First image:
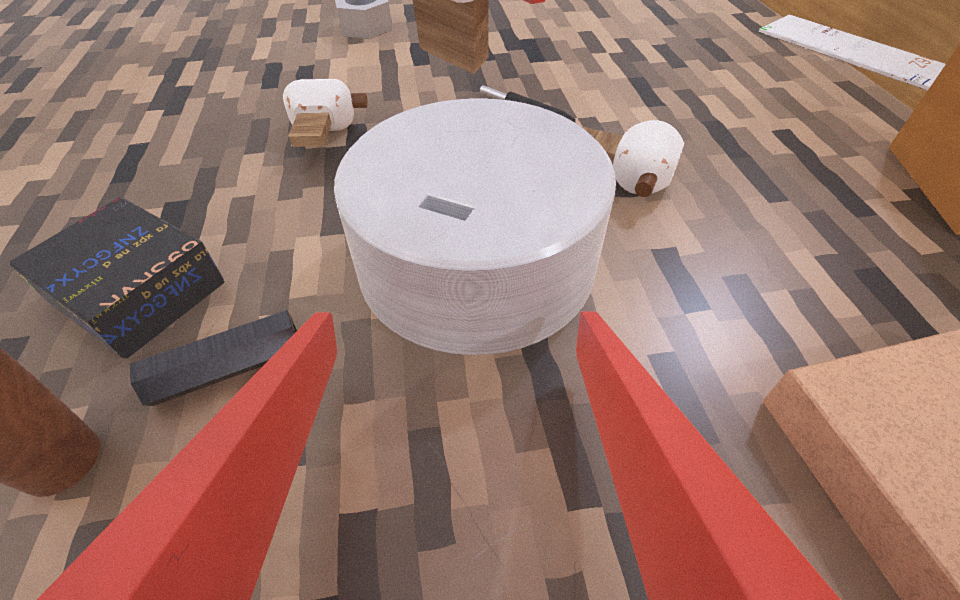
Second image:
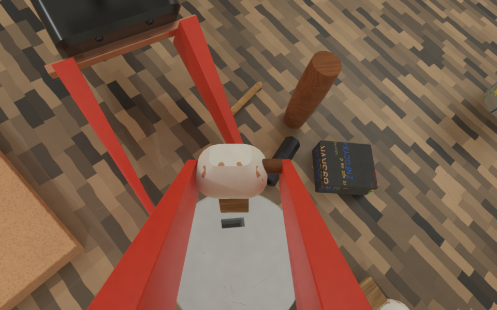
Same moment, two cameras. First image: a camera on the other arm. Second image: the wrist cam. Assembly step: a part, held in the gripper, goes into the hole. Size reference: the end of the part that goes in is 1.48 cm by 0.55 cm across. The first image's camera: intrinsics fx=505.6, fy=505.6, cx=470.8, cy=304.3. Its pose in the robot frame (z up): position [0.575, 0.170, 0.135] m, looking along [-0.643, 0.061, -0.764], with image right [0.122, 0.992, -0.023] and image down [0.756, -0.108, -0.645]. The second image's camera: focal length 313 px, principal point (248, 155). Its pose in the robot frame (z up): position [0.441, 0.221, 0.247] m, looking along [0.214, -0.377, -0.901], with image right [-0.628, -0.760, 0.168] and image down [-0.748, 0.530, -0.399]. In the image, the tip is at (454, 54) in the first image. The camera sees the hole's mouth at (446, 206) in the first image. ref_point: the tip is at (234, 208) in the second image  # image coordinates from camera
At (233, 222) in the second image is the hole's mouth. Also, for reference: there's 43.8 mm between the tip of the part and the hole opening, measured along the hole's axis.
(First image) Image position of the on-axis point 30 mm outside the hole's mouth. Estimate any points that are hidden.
(438, 109)

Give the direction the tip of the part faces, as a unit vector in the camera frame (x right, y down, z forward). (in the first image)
[0.04, 0.35, 0.94]

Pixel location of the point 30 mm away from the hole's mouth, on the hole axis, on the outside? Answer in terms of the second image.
(239, 212)

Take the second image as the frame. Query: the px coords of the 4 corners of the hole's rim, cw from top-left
(221, 219), (243, 217), (244, 226), (221, 228)

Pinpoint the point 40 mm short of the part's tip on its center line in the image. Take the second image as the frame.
(230, 159)

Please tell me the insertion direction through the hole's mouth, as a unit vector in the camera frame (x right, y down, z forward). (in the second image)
[-0.17, 0.40, 0.90]

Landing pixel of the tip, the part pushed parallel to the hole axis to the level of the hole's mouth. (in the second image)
(226, 224)

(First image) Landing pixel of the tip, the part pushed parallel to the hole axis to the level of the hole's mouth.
(461, 208)

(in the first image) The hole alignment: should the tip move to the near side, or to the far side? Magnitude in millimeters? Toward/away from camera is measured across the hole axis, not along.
far side, 1 mm

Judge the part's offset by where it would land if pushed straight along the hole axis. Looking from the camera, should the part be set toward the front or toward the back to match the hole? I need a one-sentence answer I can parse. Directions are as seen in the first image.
It should be set toward the back.

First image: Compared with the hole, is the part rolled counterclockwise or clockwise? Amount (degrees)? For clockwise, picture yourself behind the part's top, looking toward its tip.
clockwise, 8°

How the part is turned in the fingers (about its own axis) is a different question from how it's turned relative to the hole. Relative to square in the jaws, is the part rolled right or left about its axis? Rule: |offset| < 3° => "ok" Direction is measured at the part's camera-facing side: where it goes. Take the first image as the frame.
ok

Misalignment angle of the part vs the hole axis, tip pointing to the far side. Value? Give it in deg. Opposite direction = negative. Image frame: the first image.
20

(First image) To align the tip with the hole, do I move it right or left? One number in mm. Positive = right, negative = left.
-4

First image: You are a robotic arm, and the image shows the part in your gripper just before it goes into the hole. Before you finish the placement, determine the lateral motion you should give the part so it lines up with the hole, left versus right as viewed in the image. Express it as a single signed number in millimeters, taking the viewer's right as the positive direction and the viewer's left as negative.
-4 mm

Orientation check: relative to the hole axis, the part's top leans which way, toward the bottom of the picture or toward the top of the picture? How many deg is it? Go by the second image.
up, 17°

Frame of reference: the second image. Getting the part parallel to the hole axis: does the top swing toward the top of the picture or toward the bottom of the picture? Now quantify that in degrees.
down, 17°
